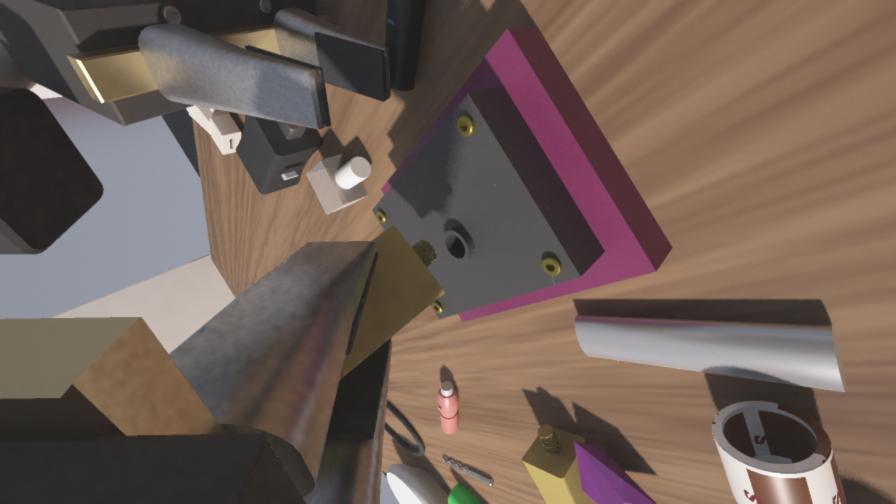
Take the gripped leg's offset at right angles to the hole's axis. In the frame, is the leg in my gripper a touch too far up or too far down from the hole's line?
up
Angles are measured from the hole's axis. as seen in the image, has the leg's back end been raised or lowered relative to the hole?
it's been lowered.
